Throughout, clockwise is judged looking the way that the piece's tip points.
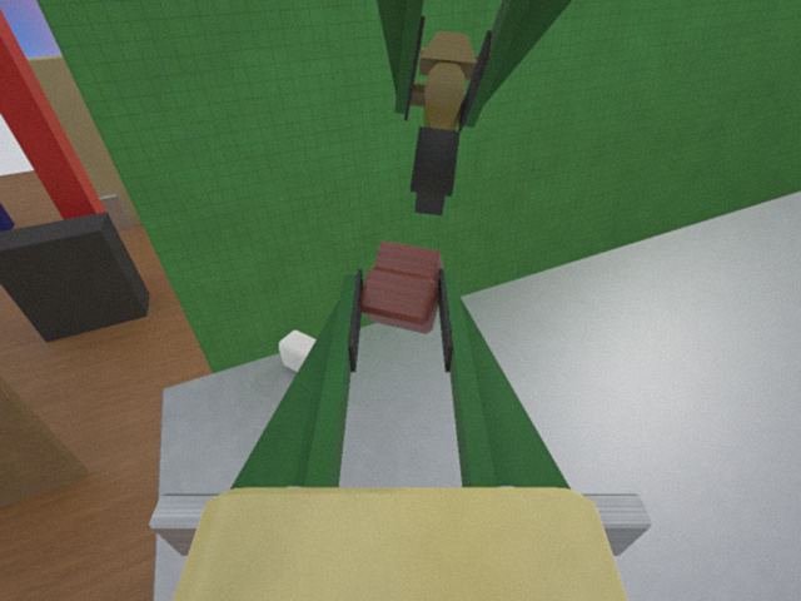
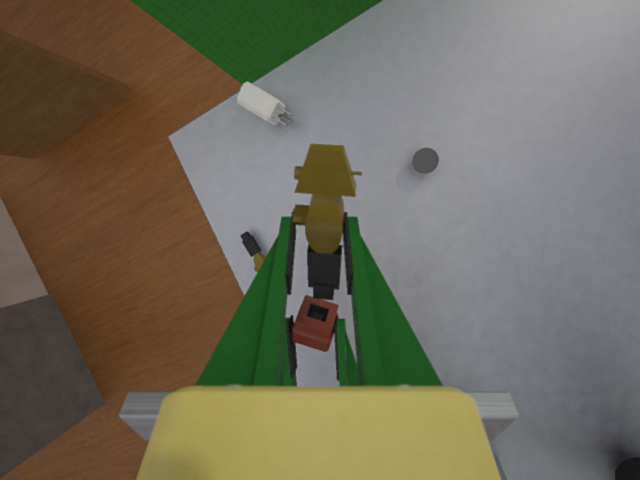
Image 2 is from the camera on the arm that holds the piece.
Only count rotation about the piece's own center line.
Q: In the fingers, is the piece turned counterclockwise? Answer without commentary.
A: No
